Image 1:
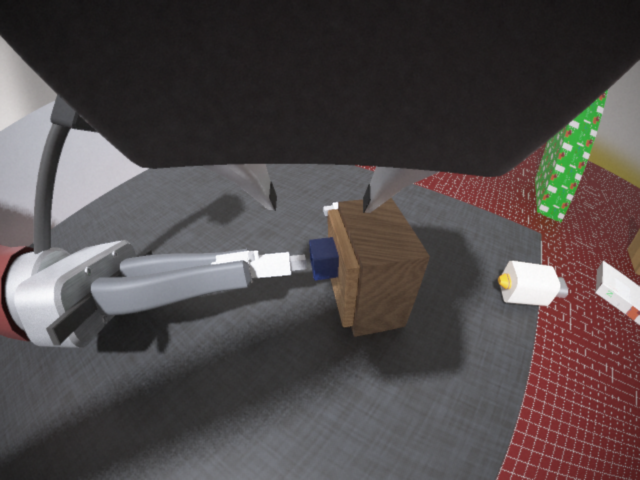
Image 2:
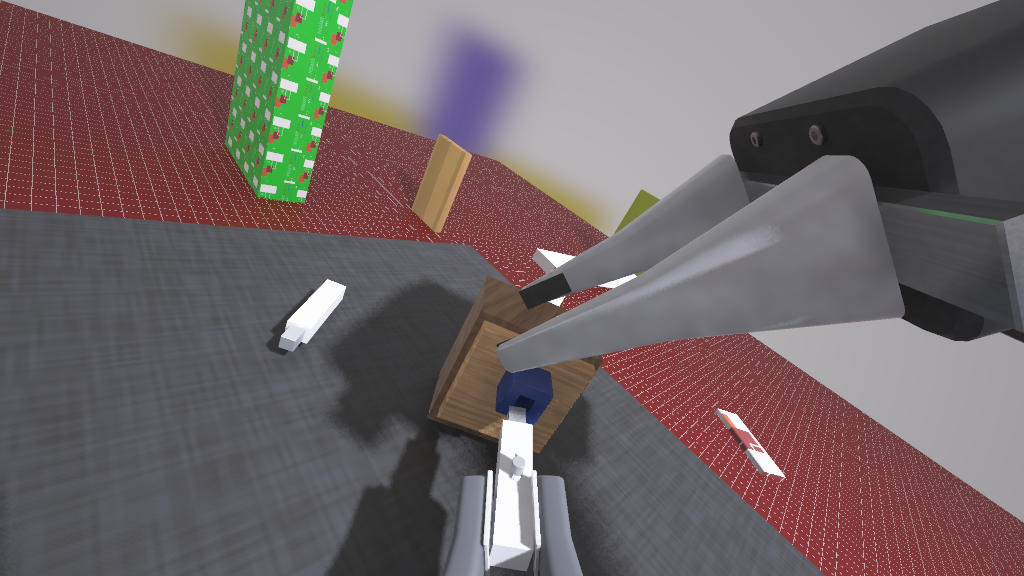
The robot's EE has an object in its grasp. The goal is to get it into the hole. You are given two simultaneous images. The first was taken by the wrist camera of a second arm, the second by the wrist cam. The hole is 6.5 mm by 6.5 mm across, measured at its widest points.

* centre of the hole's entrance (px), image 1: (311, 260)
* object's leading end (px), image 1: (305, 261)
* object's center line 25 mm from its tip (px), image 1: (261, 265)
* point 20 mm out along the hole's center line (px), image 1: (275, 264)
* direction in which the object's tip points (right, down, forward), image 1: [0.99, -0.09, 0.09]
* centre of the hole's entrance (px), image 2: (524, 403)
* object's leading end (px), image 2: (516, 413)
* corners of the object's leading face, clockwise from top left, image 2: (509, 405), (525, 408), (522, 420), (506, 417)
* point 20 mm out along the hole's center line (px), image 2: (524, 446)
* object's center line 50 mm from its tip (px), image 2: (510, 553)
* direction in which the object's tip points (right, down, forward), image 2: [0.04, -0.41, 0.91]
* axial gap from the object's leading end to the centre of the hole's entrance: 3.2 mm
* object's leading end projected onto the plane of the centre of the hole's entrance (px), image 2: (516, 406)
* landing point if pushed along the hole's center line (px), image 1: (311, 261)

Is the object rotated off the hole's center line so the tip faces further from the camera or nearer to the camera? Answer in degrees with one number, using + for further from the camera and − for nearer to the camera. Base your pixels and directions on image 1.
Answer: -1

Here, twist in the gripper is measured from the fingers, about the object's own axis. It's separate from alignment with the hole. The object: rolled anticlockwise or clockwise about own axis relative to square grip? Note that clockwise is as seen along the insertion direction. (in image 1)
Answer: clockwise

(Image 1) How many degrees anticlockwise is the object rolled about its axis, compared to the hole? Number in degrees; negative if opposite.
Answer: 15

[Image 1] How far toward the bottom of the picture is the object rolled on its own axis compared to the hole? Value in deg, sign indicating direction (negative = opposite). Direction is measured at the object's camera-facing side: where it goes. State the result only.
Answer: -15

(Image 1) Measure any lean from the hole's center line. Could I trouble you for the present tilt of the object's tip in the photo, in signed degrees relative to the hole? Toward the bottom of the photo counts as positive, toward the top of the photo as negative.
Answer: +2°

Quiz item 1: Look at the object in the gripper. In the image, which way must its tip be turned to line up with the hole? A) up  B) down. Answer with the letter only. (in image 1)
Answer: A

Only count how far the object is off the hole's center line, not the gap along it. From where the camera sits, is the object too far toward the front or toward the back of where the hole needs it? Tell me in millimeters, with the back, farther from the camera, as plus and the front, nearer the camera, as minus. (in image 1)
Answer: +3.2 mm

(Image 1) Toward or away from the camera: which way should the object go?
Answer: Toward the camera

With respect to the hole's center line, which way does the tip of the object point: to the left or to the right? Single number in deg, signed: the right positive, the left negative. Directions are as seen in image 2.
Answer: 1

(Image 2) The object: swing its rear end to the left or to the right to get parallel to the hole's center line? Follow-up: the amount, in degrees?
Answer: right, 1°

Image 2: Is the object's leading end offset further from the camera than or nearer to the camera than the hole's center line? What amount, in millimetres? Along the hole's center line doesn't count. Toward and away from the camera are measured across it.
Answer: further, 1.4 mm
